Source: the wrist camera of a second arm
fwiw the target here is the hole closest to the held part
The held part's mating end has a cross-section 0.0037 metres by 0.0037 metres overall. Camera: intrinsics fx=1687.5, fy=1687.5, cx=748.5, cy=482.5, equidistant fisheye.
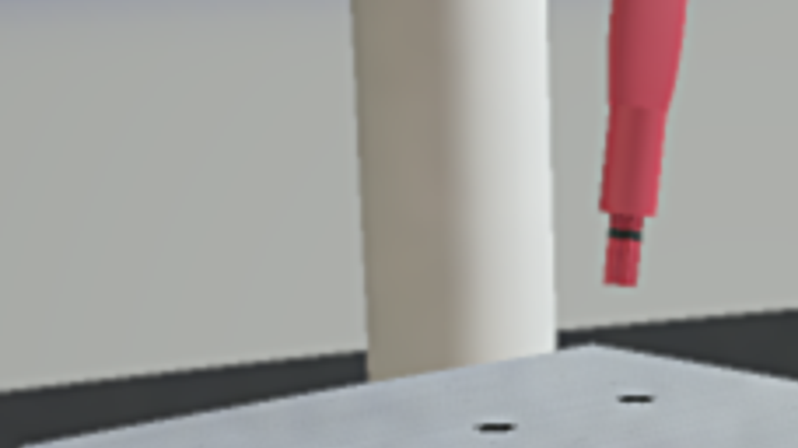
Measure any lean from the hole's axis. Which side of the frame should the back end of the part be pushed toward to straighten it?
Left
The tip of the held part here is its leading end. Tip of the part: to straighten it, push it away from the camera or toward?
Away
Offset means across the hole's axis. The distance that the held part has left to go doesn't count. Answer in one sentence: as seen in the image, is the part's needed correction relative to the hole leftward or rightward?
Its needed correction is rightward.
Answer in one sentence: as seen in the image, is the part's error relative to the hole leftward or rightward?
Its error is leftward.
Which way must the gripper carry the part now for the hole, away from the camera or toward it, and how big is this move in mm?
Toward the camera, 3 mm.
